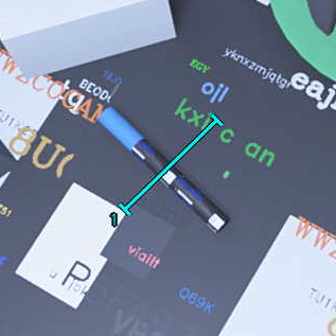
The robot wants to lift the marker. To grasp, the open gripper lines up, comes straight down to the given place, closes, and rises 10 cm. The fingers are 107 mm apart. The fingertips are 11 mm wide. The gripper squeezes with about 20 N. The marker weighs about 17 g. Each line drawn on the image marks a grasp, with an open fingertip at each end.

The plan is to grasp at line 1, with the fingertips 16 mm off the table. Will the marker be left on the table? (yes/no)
yes
